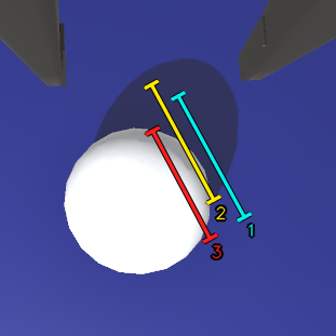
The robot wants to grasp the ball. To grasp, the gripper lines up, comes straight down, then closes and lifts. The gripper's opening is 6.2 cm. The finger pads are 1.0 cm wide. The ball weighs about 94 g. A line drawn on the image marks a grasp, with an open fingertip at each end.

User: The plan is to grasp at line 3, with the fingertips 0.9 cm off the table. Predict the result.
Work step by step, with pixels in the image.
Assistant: Open fingertips: (152, 130) and (210, 238)
Way in: clear.
The fingers overlap it by 4.8 cm from their tips.
They only catch its edge, so the first finger pushes it aside.
Answer: A finger catches its edge, and pushes it aside.
